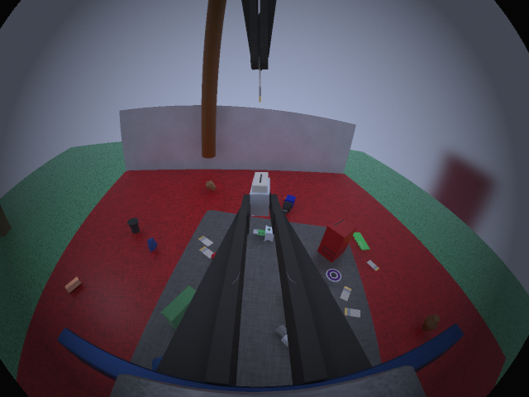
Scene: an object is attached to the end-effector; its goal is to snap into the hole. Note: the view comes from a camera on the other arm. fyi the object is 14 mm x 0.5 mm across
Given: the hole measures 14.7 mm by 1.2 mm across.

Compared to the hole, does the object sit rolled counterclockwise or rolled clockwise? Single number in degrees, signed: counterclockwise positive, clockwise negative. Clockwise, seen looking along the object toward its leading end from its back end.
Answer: 0

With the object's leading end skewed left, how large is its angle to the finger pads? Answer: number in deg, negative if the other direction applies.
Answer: 0

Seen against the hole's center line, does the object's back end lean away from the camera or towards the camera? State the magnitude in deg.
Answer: 0°
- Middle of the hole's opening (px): (260, 178)
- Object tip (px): (260, 102)
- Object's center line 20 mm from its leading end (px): (259, 71)
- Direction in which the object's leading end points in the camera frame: [0.01, 0.87, 0.49]
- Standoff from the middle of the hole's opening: 53.0 mm
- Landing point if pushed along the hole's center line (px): (260, 178)
